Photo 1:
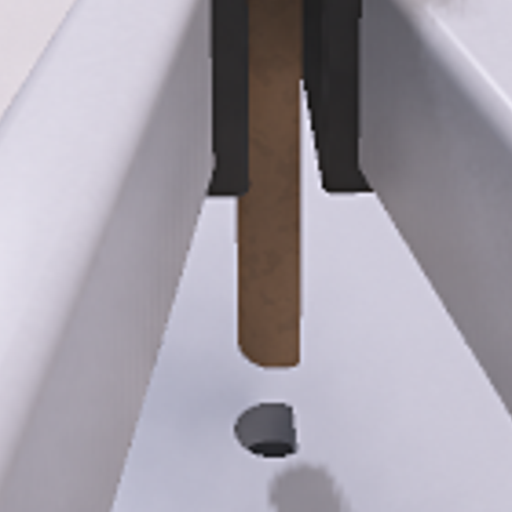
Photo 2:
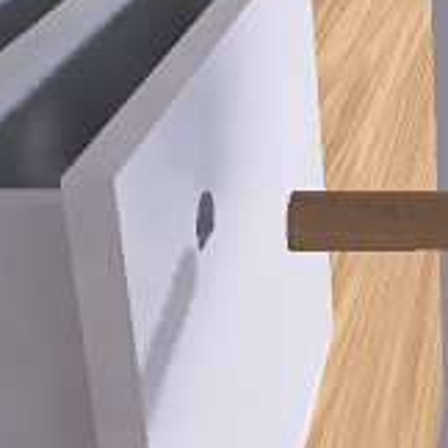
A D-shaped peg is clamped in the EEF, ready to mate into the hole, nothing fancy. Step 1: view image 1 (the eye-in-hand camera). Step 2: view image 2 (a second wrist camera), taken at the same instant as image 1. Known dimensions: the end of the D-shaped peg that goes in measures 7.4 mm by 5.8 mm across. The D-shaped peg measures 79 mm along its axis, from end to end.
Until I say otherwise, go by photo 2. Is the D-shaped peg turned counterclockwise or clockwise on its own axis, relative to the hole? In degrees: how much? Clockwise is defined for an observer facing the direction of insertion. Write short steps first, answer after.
Across its tip, its midline runs from (291, 200) to (294, 245)
Matched to the hole, that would run from (291, 200) to (294, 245)
So it's rolled about 0°
Answer: 0 degrees

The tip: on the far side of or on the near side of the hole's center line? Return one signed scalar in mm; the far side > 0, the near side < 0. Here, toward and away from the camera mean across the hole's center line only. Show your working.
Photo 2: tip at (292, 223), hole at (205, 223)
Photo 1: tip at (276, 343), hole at (272, 429)
Let g be the gap along the axis, d the offset away from photo 2's camera, and s the offset downward in photo 2
s ≈ 0.0 mm
In photo 2 it looks 9.7 mm out along the axis: 0.97 g + 0.26 d = 9.7
In photo 1 it looks 7.8 mm out along the axis: 0.74 g + 0.62 d - 0.26 s = 7.8
Solving: g = 9.7 mm, d = 0.9 mm
Answer: 0.9

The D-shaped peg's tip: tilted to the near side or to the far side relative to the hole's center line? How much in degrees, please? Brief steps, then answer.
If it were straight, the D-shaped peg would be seen about 78° from end-on
It's seen about 78° from end-on
Its tail end leans 78 - 78 = 0°
Answer: 0 degrees
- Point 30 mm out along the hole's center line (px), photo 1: (271, 171)
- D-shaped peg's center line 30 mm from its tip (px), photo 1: (274, 75)
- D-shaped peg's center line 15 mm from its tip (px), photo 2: (421, 222)
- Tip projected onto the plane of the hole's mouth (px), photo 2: (207, 223)
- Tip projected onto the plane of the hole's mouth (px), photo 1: (276, 423)
